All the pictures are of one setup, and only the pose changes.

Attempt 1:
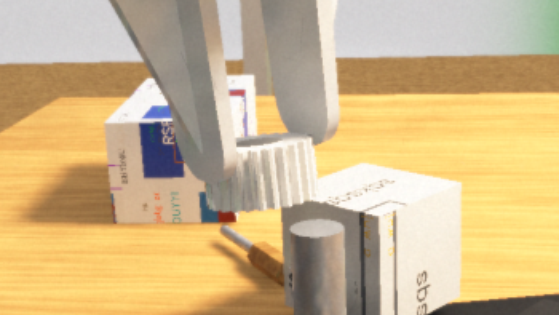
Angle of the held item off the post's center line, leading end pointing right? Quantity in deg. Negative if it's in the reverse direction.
+4
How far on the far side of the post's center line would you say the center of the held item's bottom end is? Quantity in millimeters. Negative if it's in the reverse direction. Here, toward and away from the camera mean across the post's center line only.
+17.9
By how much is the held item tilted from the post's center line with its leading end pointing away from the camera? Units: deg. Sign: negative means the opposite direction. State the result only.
-6
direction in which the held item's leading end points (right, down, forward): [0.12, 0.97, 0.21]

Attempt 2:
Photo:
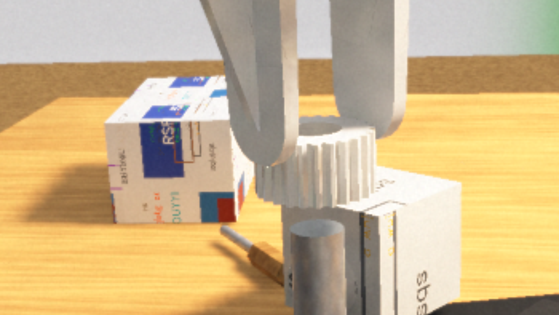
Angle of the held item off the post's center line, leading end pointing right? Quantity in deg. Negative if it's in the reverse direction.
0
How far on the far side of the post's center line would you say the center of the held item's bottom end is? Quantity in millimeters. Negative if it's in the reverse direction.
0.0
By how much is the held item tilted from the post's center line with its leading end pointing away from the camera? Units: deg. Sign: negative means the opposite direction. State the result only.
0
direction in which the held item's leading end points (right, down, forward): [0.06, 0.95, 0.31]

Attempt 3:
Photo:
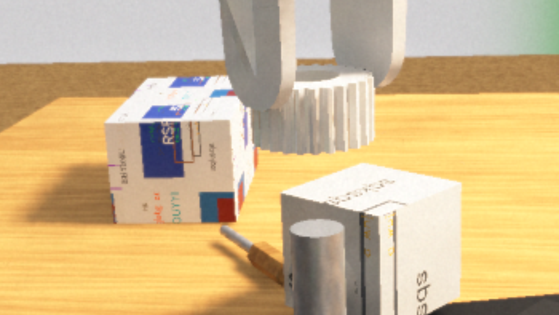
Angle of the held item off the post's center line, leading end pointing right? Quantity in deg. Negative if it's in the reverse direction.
0
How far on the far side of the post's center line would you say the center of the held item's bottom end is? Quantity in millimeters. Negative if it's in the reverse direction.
-0.1
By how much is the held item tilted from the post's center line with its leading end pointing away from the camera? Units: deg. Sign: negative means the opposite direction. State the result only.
0
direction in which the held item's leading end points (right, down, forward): [0.06, 0.95, 0.32]

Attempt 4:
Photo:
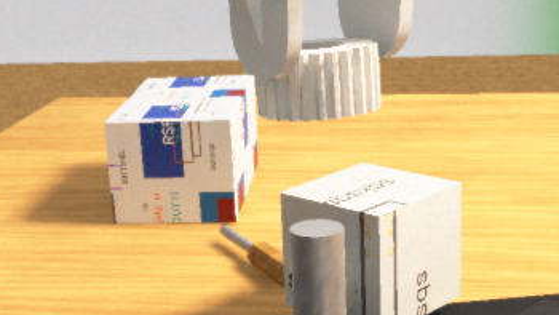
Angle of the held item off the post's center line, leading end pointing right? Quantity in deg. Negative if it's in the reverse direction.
+2
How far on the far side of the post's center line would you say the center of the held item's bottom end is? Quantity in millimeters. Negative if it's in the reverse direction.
+2.6
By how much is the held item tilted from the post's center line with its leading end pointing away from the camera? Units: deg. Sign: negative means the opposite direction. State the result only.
-3
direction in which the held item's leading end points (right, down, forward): [0.09, 0.96, 0.27]

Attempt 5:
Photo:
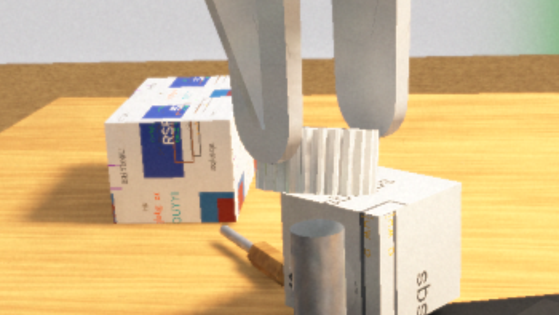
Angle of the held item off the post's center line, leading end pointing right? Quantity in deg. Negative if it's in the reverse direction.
-5
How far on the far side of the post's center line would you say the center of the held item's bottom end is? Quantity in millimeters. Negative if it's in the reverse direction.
+0.1
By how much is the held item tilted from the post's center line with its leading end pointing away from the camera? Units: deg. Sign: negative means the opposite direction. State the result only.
-13
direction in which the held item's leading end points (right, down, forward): [-0.04, 0.99, 0.10]
